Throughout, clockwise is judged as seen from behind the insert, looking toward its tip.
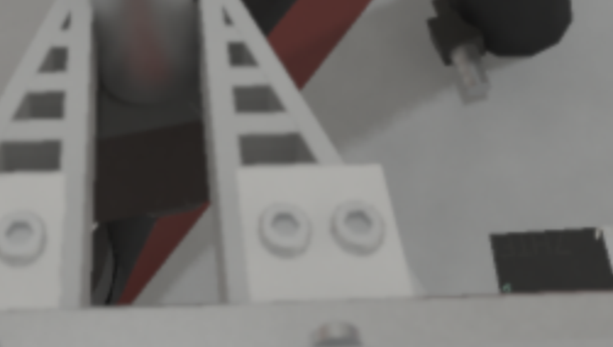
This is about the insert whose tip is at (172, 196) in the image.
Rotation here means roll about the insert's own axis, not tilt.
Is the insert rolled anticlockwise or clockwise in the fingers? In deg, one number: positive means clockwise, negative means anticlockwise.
-7
